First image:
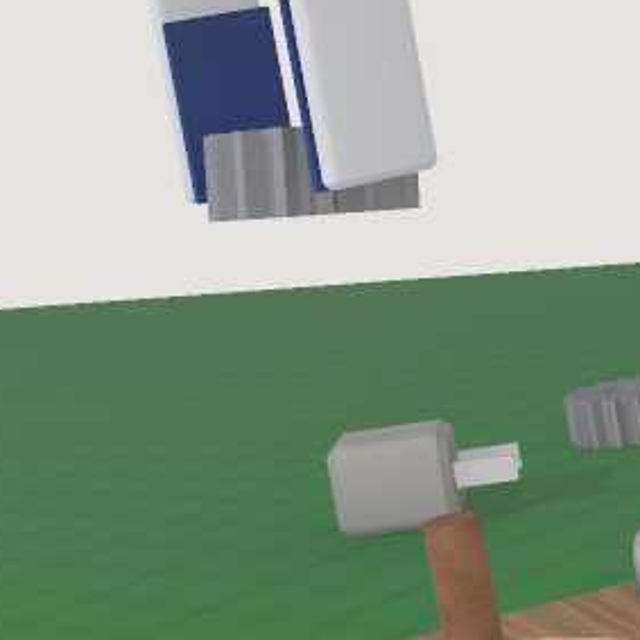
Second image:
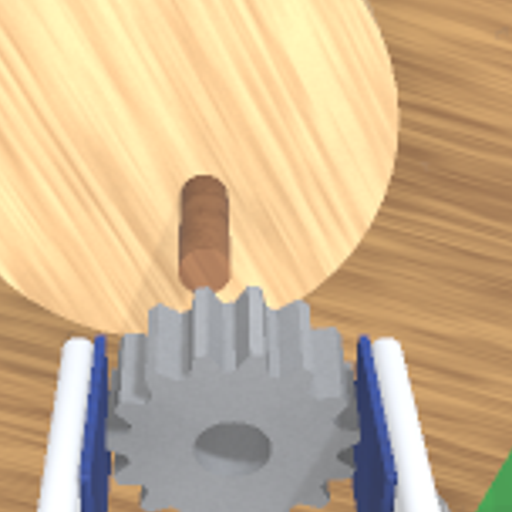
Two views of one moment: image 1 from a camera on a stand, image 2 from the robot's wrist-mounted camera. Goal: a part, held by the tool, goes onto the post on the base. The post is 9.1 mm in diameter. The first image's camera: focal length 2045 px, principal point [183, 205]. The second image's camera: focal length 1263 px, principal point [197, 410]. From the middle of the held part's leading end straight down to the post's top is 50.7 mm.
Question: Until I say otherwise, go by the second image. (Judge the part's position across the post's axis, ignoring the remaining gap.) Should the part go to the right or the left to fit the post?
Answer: It should go to the left.
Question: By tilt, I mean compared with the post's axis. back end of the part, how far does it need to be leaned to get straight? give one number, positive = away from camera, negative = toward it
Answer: -8°
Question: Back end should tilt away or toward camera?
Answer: toward
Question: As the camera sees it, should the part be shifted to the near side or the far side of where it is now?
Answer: the far side
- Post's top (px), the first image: [451, 519]
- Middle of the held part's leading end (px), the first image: [314, 215]
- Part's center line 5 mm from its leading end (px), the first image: [312, 182]
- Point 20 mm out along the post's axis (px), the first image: [428, 393]
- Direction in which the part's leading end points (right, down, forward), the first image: [0.07, 1.00, -0.01]
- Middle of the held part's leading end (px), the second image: [231, 380]
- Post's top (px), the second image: [204, 272]
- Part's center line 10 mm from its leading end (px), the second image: [232, 433]
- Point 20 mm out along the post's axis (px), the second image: [205, 335]
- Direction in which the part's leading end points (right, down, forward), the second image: [0.01, -0.69, 0.72]
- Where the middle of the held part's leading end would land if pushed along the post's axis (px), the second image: [224, 206]
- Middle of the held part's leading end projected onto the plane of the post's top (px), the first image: [375, 539]
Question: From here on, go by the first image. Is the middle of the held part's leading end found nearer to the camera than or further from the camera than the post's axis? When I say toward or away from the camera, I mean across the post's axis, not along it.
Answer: Nearer
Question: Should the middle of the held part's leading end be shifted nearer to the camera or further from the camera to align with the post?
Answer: Further
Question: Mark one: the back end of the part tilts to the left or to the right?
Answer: right
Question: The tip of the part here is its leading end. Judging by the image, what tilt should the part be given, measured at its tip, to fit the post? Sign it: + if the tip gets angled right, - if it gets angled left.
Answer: 7°
